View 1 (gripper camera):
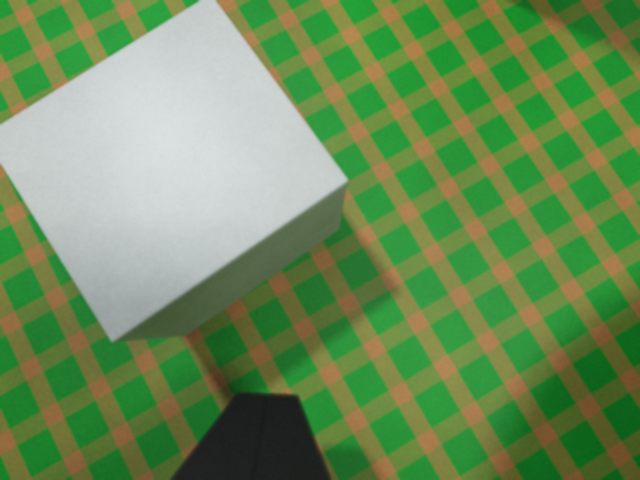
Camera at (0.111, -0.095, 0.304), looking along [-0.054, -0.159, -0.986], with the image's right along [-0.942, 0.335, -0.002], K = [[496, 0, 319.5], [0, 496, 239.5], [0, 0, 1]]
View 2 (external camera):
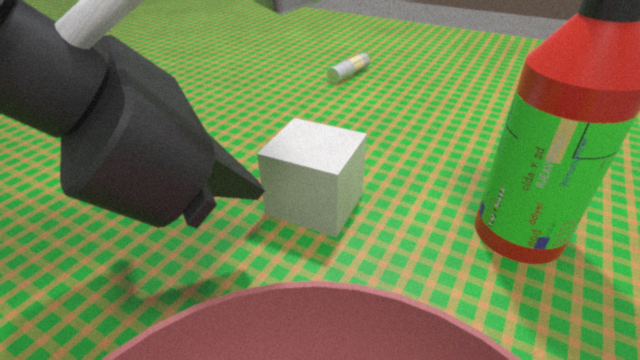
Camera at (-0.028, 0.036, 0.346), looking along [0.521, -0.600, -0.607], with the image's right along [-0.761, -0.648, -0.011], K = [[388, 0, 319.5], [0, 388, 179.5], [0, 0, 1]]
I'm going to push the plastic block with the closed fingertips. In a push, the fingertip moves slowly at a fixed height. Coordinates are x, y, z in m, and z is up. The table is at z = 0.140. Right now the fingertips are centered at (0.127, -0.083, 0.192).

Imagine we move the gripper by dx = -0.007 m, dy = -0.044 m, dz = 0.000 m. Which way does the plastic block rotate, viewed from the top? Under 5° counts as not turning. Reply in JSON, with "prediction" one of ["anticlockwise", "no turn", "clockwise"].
{"prediction": "anticlockwise"}

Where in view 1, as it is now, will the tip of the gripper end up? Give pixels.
(238, 202)

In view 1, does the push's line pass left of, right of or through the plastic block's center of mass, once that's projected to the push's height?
Right of it

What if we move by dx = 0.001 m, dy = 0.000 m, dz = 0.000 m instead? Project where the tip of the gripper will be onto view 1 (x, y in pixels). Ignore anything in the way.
(264, 403)
